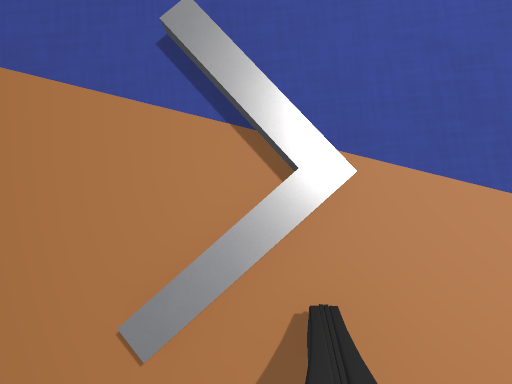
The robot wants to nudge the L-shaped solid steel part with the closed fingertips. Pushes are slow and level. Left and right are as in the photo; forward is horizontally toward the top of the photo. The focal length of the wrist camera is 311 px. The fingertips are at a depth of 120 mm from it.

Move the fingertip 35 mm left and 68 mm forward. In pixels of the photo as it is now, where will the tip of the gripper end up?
[233, 148]

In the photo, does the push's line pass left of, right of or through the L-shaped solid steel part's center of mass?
Through it

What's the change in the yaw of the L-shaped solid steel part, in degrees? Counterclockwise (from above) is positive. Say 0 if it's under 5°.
0

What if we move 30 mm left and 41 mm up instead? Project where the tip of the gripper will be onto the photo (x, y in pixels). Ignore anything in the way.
[233, 363]
